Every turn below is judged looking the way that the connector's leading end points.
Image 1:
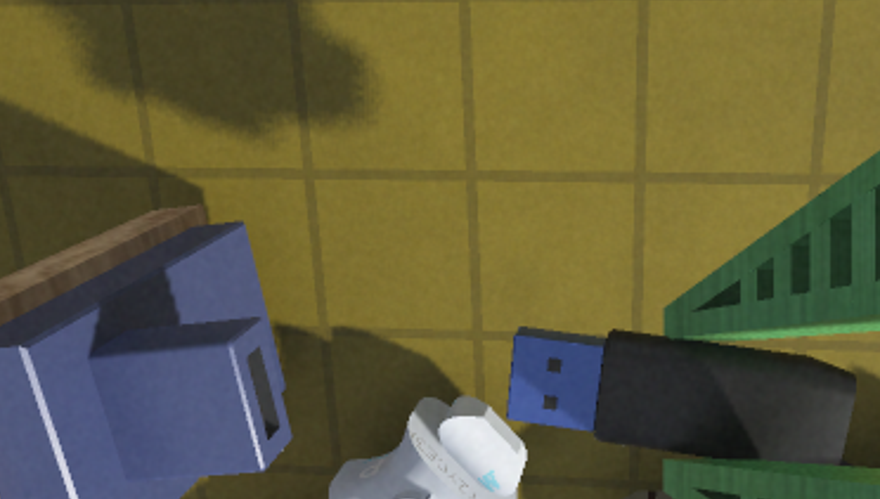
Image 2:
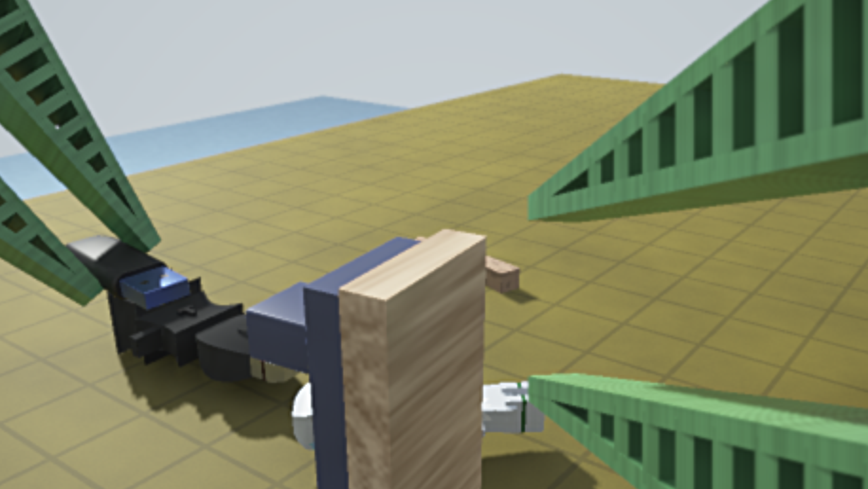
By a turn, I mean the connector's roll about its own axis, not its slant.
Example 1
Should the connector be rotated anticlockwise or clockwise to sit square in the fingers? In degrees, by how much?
21° clockwise

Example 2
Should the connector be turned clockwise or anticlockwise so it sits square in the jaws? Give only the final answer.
clockwise
